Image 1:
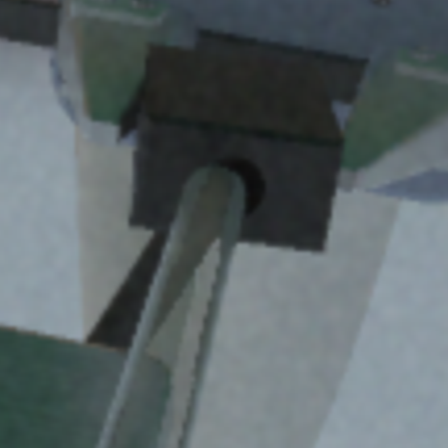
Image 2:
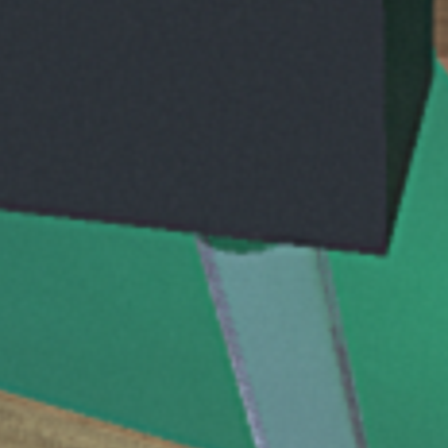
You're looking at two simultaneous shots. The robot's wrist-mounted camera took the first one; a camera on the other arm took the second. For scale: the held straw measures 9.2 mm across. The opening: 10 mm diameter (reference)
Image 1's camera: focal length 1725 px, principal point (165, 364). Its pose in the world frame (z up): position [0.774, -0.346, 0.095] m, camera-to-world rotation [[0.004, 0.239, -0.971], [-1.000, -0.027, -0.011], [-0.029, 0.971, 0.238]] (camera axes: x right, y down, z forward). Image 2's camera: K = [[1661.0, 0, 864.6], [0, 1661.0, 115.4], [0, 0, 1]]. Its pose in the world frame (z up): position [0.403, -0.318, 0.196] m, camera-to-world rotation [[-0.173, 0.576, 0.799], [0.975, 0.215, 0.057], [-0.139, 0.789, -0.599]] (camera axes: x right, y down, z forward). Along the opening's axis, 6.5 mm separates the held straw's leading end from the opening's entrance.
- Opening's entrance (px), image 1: (233, 188)
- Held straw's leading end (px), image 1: (215, 195)
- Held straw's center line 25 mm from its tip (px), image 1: (200, 249)
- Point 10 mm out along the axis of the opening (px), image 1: (235, 207)
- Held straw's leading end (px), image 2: (253, 208)
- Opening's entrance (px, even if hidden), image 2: (204, 150)
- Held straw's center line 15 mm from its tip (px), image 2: (284, 329)
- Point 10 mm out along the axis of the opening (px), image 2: (215, 236)
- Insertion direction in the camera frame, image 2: [0.19, -0.69, -0.70]
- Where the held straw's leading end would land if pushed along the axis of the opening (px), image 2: (247, 152)
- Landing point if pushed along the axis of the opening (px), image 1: (214, 183)
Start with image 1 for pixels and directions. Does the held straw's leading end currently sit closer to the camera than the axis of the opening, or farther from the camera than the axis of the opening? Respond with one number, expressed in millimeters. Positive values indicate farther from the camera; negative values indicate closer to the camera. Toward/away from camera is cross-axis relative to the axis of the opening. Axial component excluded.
-1.1
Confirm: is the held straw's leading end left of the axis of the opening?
Yes
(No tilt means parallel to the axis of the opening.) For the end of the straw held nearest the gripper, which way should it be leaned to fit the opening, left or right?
right
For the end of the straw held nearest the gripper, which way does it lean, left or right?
left
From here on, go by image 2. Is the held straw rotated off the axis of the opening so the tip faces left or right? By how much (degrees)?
5° left
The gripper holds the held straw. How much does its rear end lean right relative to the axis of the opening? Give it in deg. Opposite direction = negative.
5
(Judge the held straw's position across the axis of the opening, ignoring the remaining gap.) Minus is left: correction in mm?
-2.9 mm
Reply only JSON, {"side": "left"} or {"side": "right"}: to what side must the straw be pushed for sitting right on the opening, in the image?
{"side": "left"}
